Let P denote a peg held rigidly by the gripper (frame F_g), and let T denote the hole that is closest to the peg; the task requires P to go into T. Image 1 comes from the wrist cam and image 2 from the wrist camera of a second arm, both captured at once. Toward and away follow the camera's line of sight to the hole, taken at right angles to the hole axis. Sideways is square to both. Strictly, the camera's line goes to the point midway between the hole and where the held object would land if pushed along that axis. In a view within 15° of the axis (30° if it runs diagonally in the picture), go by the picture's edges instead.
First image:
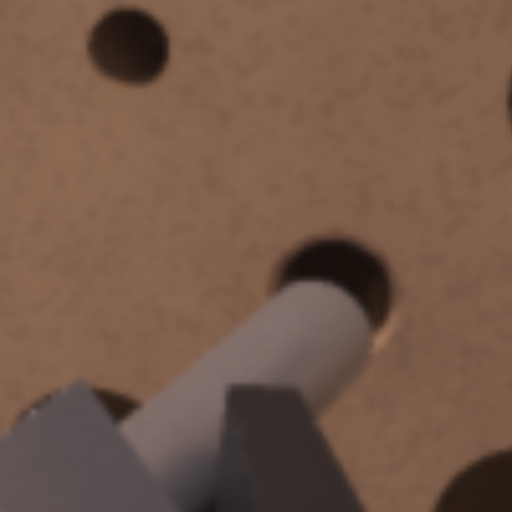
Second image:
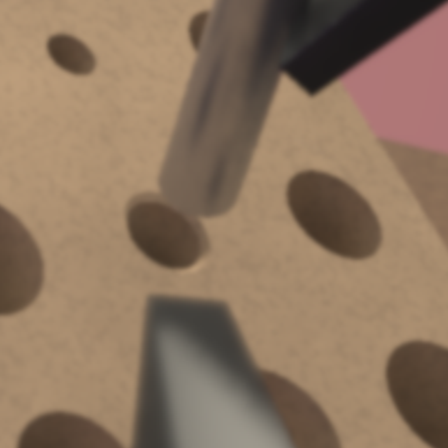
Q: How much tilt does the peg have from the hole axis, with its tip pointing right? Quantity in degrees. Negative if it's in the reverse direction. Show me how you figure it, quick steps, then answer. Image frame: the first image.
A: Tip at (317,337)
30 mm back along its center line: (184,461)
If it were straight, that would be at (283,453)
The difference has a component of 93.8 px left
At about 12.59 px/mm, that's 93.8 / 12.59 = 7.5 mm
Its back end leans asin(7.5 / 30) = 14° that way, so its tip points right
Answer: 14

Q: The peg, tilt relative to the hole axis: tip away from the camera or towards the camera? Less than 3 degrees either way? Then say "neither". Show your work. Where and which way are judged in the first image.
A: Tip at (317,337)
30 mm back along its center line: (184,461)
If it were straight, that would be at (283,453)
The difference has a component of 39.8 px away from the camera
At about 11.61 px/mm, that's 39.8 / 11.61 = 3.4 mm
Its back end leans asin(3.4 / 30) = 7° that way, so its tip points towards the camera
Answer: Towards
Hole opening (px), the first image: (333,299)
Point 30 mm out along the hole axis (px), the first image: (305,401)
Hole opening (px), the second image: (167,231)
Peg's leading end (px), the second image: (198,186)
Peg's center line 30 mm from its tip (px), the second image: (252,25)
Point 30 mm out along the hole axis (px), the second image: (277,94)
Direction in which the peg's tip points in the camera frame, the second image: [-0.15, 0.74, 0.66]
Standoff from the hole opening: 10.4 mm
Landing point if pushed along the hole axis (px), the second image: (161,232)
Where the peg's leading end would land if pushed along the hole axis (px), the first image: (326,305)
